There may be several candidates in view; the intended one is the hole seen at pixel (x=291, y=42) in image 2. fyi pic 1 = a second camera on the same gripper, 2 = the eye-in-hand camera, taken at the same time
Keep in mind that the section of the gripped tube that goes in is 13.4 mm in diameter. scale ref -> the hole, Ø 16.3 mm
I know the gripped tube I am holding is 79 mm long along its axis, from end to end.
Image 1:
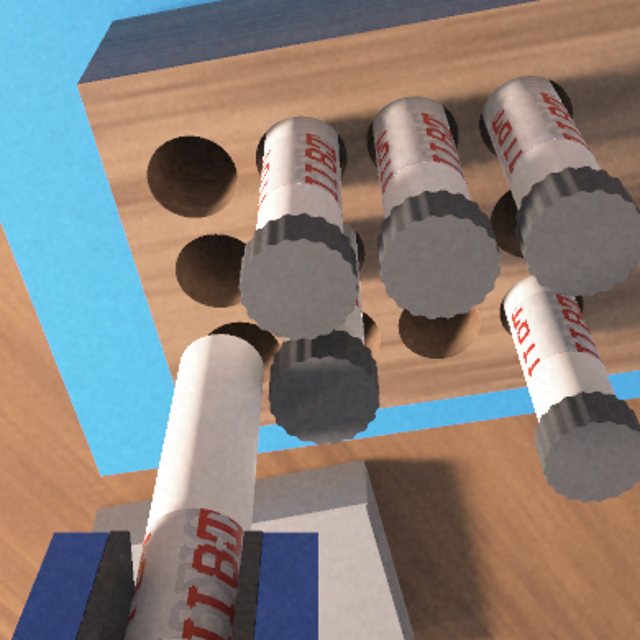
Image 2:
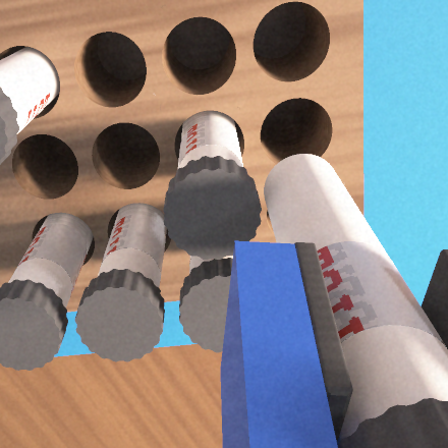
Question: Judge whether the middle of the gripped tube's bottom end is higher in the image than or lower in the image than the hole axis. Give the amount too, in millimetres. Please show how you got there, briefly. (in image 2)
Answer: Tip at [299, 187], hole at [291, 42]
Gap along the axis ≈ 32.1 mm
Pushed straight in, it lands at [280, 141]
Its miss has a component of 98.7 px toward the bottom of the picture
Scale that way ≈ 4.61 px/mm
Offset = 98.7 / 4.61 = 21.4 mm
So: 21.4 mm lower
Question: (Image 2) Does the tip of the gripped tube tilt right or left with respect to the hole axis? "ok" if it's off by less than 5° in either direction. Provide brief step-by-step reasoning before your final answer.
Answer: Tip at [299, 187]
50 mm back along its center line: [365, 336]
If it were straight, that would be at [361, 335]
The difference has a component of 3.4 px right
At about 9.01 px/mm, that's 3.4 / 9.01 = 0.4 mm
Its back end leans asin(0.4 / 50) = 0° that way
So: ok
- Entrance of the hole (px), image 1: [241, 355]
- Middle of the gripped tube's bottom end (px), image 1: [222, 365]
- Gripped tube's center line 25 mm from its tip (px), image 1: [207, 472]
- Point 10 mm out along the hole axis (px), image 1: [238, 386]
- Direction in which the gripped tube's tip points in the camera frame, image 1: [0.00, -0.52, 0.86]
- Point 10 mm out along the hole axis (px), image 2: [297, 49]
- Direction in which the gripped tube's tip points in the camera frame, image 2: [0.06, -0.46, 0.88]
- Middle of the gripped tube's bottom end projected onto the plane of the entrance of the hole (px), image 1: [235, 263]
